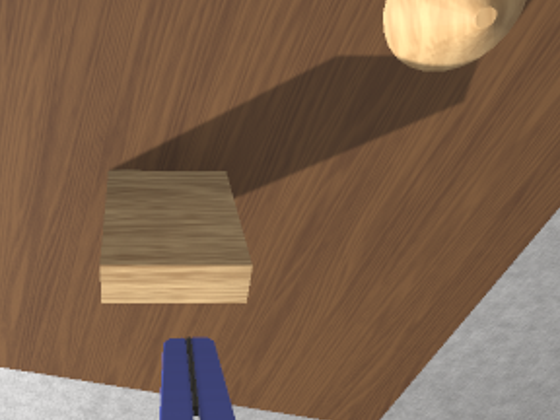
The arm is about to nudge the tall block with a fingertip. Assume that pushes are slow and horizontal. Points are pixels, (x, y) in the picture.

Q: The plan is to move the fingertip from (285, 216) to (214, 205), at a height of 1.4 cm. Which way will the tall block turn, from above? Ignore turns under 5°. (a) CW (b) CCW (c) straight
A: c
